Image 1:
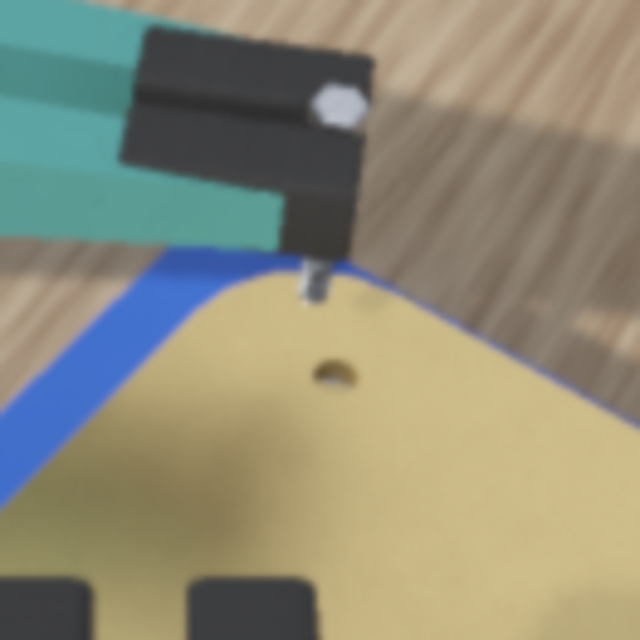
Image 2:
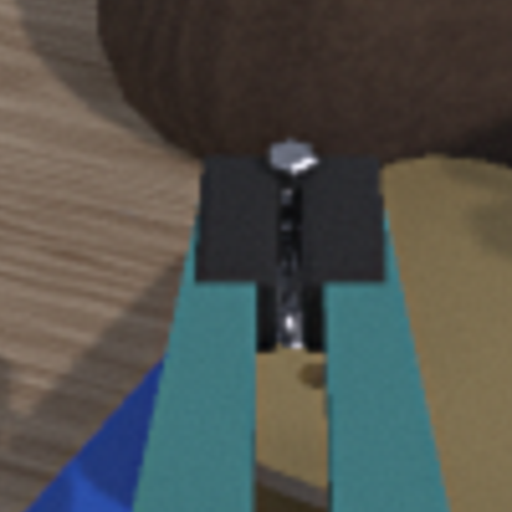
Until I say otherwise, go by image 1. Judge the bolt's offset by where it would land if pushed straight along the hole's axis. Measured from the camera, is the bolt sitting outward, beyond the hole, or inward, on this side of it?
Outward

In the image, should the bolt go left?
No
